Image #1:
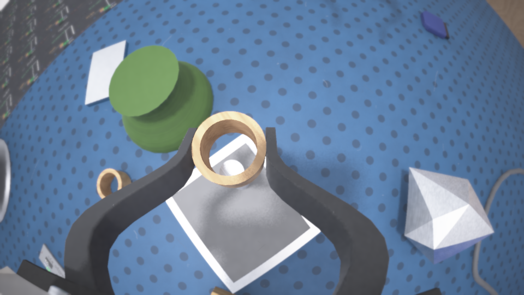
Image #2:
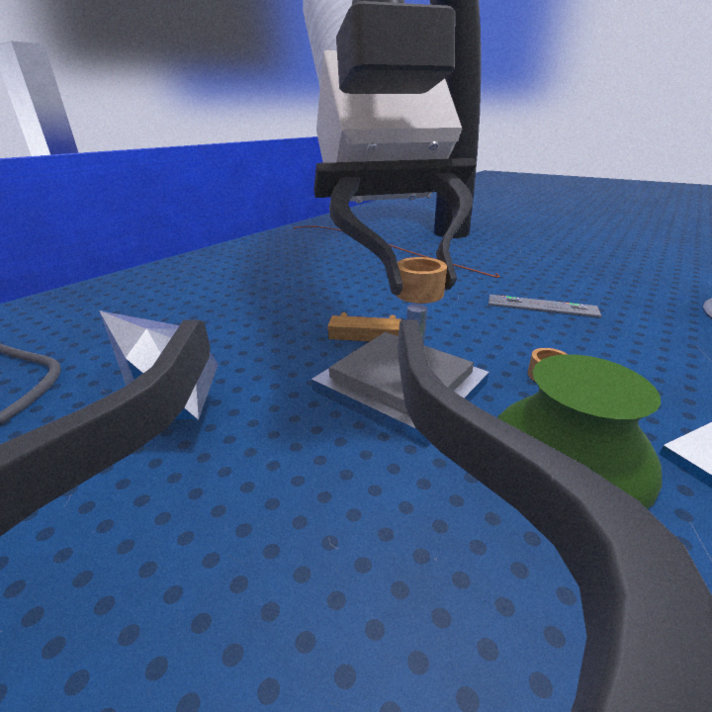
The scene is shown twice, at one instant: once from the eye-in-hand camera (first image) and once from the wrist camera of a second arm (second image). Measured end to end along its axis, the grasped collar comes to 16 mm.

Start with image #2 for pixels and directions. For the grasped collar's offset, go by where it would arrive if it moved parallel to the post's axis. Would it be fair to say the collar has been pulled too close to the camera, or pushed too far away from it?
pulled
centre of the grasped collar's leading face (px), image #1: (233, 156)
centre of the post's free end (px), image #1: (231, 172)
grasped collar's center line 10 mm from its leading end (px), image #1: (230, 150)
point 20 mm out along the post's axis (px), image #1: (224, 165)
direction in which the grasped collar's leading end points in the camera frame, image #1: [-0.01, 0.23, 0.97]
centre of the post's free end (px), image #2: (417, 307)
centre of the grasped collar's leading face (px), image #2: (419, 293)
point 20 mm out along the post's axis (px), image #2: (419, 273)
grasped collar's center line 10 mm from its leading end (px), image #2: (420, 276)
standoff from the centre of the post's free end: 11 mm
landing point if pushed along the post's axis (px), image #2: (417, 312)
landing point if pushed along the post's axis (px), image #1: (236, 160)
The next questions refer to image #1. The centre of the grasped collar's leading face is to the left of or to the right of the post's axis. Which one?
right
